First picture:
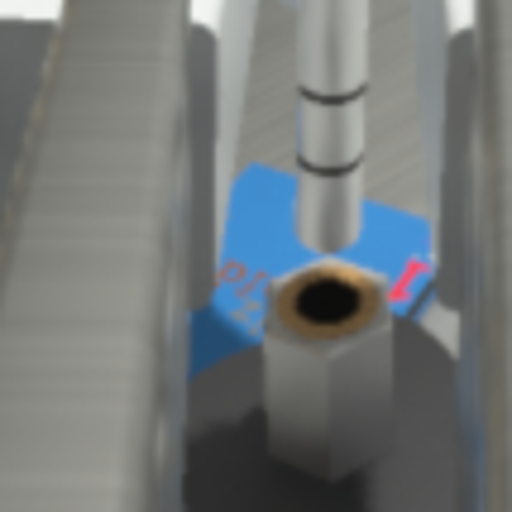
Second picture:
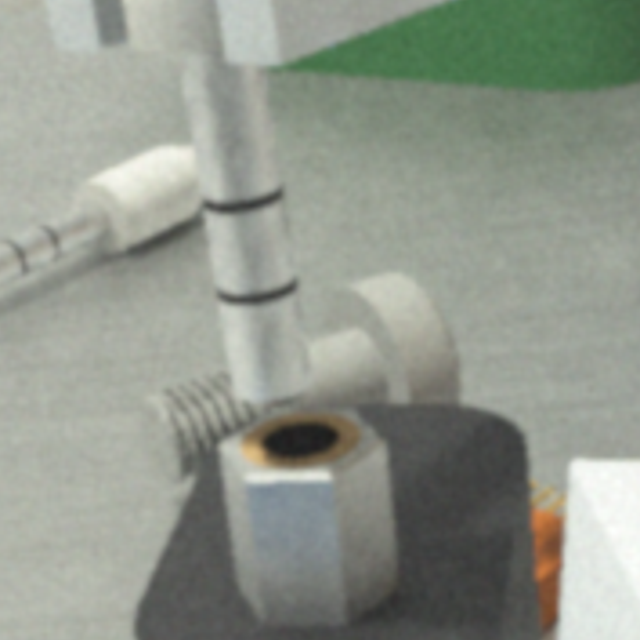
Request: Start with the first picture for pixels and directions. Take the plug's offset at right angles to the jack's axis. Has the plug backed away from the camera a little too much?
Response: Yes

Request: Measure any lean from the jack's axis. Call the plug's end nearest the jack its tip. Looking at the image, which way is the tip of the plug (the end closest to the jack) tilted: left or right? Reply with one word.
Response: left

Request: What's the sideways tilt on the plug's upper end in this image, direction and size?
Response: Right, 3°
